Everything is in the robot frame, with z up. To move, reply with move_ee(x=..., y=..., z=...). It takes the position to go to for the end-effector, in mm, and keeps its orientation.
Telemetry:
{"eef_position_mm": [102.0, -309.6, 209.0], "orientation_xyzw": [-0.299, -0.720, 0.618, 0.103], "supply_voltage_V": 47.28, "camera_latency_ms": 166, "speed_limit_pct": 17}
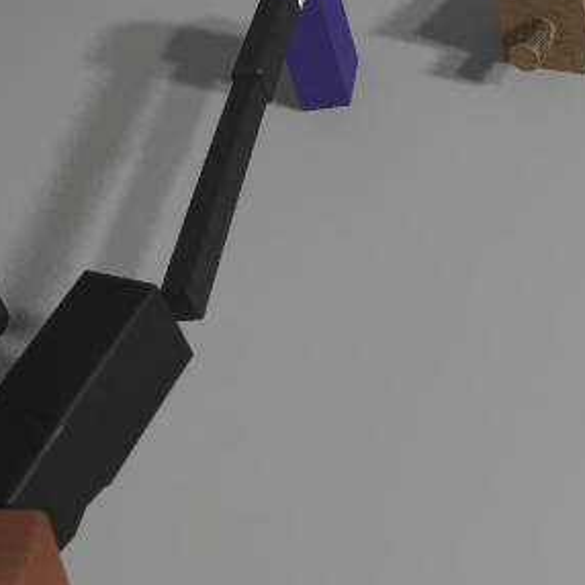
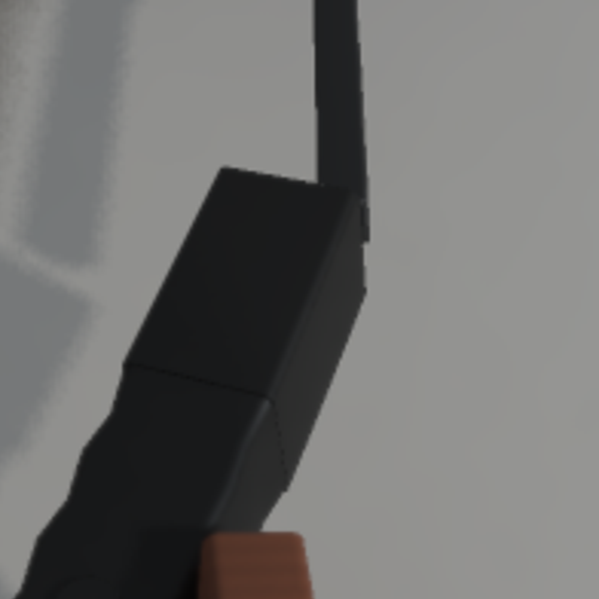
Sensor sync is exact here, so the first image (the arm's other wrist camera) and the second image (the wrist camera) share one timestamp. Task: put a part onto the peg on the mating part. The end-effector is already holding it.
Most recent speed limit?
17%
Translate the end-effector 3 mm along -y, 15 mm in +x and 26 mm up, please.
move_ee(x=117.0, y=-312.6, z=235.0)
